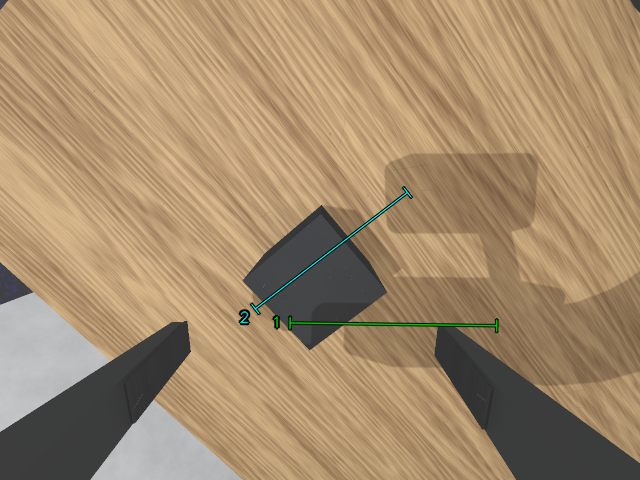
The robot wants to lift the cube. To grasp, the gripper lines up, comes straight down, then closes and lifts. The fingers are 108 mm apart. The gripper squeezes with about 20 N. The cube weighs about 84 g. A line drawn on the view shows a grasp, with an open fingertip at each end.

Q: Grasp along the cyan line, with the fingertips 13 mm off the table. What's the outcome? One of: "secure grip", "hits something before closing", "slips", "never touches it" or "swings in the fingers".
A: secure grip
